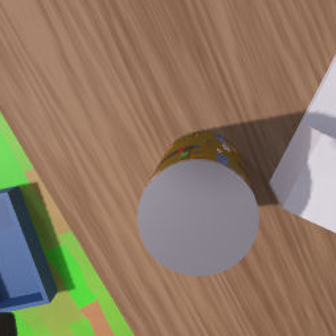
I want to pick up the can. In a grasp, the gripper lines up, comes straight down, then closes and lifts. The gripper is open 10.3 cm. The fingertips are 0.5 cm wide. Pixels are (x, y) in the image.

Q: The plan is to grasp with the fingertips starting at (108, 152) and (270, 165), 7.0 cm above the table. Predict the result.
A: It slips out as the fingers close.
